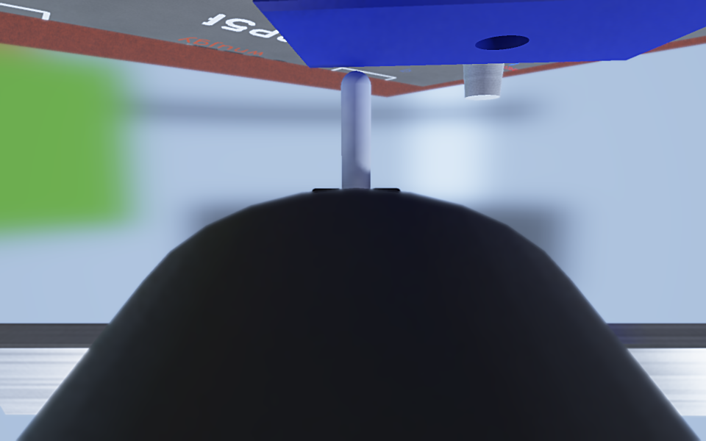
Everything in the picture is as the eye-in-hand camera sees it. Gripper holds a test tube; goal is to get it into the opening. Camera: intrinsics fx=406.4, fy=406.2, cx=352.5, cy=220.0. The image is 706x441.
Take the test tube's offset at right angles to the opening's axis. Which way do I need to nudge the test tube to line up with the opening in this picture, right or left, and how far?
Right, 39 mm

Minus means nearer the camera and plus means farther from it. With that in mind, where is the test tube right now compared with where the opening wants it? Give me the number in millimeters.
+20 mm

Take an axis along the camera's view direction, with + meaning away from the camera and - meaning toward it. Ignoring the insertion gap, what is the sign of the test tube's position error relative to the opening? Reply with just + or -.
+
